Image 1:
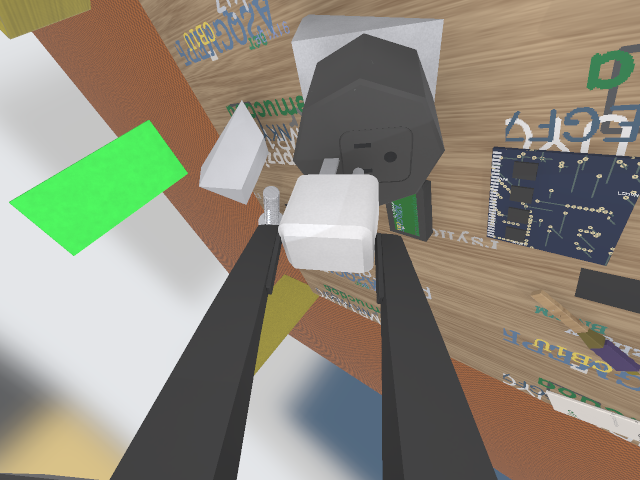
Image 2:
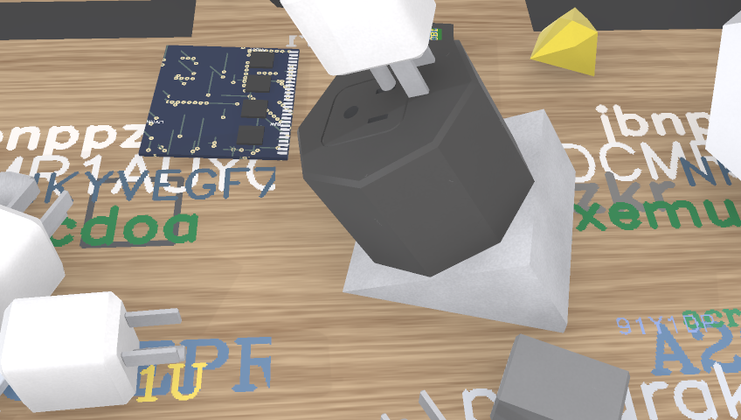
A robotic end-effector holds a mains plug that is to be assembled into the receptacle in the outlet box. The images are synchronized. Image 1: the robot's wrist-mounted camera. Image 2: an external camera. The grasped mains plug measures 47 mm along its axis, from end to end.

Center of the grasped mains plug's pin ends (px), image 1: [345, 171]
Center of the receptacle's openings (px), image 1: [375, 158]
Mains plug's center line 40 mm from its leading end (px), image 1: [328, 239]
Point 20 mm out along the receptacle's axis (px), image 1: [375, 190]
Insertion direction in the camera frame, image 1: [0.12, -0.77, 0.63]
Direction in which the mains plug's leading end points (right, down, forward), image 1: [0.20, -0.73, 0.65]
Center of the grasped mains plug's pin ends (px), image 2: [407, 82]
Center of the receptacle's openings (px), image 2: [367, 107]
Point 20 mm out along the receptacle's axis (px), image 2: [333, 59]
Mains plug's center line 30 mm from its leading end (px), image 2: [362, 5]
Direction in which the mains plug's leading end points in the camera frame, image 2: [0.43, 0.58, 0.69]
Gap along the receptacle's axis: 1.1 mm
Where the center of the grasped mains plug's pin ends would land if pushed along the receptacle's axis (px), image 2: [408, 84]
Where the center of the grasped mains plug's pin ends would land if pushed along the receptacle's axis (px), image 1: [345, 170]
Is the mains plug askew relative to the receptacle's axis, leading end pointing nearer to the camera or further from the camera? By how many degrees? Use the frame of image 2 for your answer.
Further, 4.7 deg
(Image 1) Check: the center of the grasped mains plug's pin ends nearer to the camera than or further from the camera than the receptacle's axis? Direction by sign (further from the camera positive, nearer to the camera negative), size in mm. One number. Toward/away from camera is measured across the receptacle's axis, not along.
6.8
